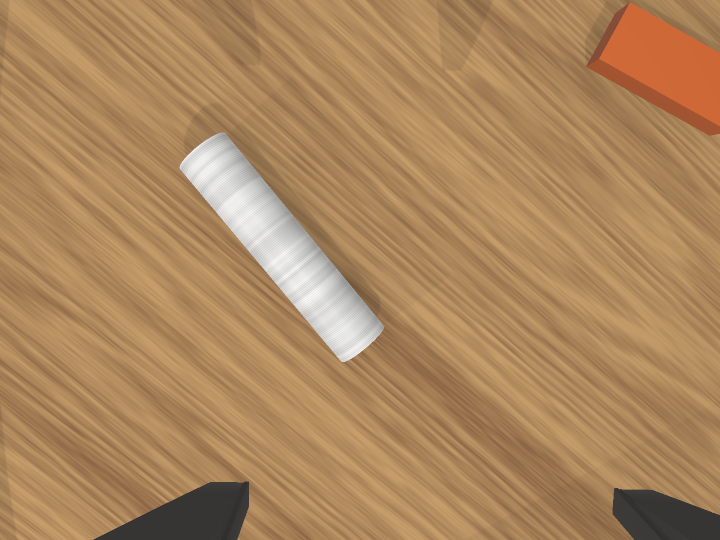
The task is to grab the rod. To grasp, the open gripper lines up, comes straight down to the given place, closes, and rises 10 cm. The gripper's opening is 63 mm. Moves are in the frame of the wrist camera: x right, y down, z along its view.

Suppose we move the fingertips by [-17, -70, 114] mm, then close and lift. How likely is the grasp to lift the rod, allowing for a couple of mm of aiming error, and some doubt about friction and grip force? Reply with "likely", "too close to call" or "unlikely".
unlikely

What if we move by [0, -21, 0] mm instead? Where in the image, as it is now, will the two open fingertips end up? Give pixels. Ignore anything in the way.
[249, 375] and [612, 382]

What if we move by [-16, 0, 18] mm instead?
[187, 460] and [497, 466]

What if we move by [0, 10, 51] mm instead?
[286, 456] and [528, 460]

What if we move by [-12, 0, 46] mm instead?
[235, 424] and [486, 428]

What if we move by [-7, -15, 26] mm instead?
[241, 377] and [531, 383]
